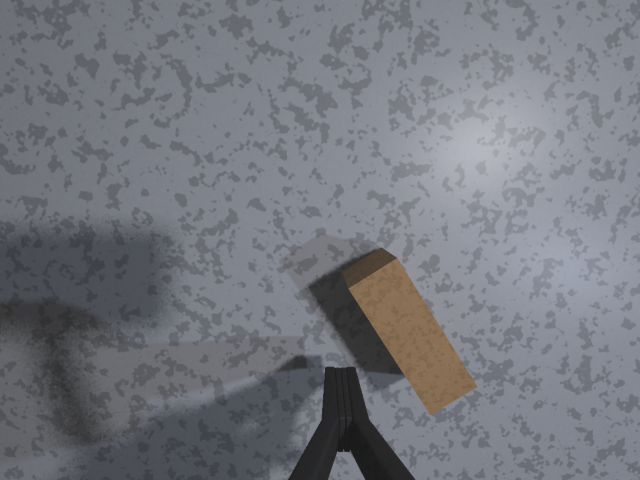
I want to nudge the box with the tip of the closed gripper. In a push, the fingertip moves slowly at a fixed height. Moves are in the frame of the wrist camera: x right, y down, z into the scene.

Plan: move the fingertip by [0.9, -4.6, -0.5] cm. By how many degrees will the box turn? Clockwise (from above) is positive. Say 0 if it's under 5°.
19

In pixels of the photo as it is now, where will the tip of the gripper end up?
[361, 278]

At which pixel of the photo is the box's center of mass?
[403, 324]

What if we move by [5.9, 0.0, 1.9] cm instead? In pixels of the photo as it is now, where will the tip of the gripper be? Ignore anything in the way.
[455, 366]

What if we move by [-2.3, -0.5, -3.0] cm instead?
[279, 405]
